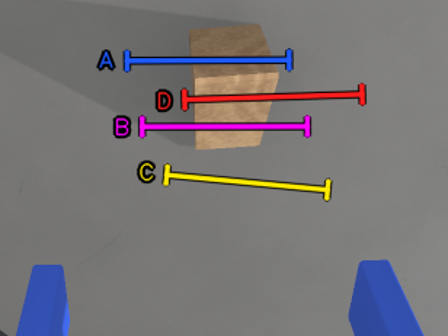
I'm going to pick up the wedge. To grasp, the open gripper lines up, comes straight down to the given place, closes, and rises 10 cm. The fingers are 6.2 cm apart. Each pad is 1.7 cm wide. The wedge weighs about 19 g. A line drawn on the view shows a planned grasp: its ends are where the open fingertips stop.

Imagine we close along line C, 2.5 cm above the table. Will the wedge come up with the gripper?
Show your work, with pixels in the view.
Open fingertips: (166, 174) and (327, 189)
Way in: clear.
Between the pads: nothing. They close 1.4 cm short of it.
Answer: No.
